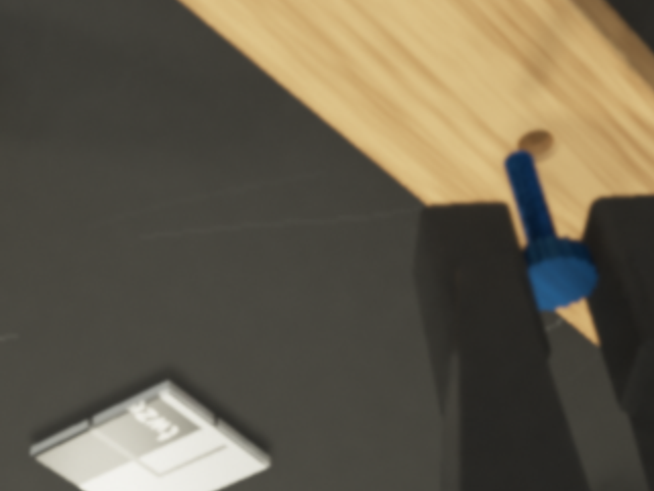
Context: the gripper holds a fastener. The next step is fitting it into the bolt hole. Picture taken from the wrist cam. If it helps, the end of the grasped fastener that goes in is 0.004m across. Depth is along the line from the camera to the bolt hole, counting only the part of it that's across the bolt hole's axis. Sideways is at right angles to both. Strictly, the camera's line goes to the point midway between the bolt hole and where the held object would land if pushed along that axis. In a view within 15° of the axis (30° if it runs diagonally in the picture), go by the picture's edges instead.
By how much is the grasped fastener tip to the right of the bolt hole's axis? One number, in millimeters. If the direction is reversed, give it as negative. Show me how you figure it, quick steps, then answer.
Tip at x=518, y=160, bolt hole at x=536, y=146
Gap along the axis ≈ 4.6 mm
Pushed straight in, it lands at x=510, y=136
Its miss has a component of 21.8 px left
Scale that way ≈ 7.91 px/mm
Offset = 21.8 / 7.91 = 2.8 mm
So: -2.8

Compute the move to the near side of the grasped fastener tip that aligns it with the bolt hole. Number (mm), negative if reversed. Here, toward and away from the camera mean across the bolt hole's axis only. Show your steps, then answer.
Tip at x=518, y=160, bolt hole at x=536, y=146
Gap along the axis ≈ 4.6 mm
Pushed straight in, it lands at x=510, y=136
Its miss has a component of 17.6 px to the near side
Scale that way ≈ 5.39 px/mm
Offset = 17.6 / 5.39 = 3.3 mm
So: -3.3

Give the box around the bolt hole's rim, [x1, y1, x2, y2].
[518, 133, 555, 159]

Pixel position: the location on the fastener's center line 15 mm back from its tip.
x=544, y=246

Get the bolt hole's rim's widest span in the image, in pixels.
38 px

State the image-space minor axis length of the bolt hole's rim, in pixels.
26 px

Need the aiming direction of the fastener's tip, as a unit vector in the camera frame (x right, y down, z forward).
[-0.03, -0.71, 0.71]

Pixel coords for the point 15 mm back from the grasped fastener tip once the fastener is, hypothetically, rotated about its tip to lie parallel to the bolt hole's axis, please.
x=544, y=246
